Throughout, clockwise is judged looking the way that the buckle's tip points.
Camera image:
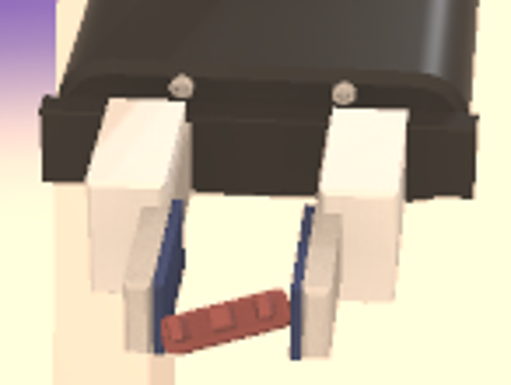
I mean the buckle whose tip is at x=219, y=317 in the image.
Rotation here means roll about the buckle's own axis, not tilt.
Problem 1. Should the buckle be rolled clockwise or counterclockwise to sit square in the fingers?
counterclockwise
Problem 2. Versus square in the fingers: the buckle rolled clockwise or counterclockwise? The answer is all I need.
clockwise
